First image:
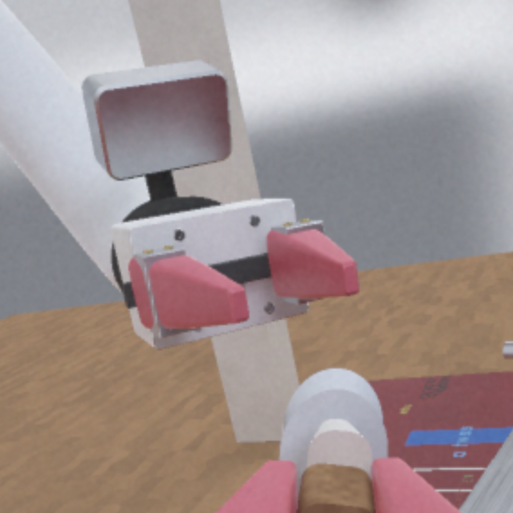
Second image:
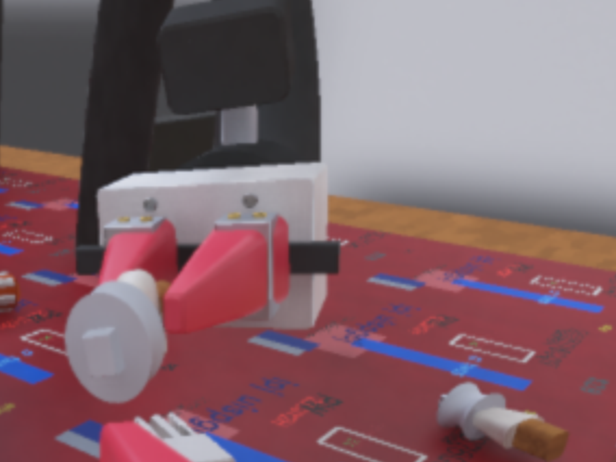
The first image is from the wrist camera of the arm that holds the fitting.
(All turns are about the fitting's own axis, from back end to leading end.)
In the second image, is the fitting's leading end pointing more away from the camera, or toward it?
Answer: toward

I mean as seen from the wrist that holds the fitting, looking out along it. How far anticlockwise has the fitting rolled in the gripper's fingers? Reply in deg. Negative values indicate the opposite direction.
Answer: -8

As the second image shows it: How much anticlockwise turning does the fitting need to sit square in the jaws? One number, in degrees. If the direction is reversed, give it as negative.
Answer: -8

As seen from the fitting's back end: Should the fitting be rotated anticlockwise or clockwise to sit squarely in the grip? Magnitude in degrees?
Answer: anticlockwise, 8°

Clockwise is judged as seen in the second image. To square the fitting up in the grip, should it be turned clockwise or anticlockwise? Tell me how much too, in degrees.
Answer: clockwise, 8°
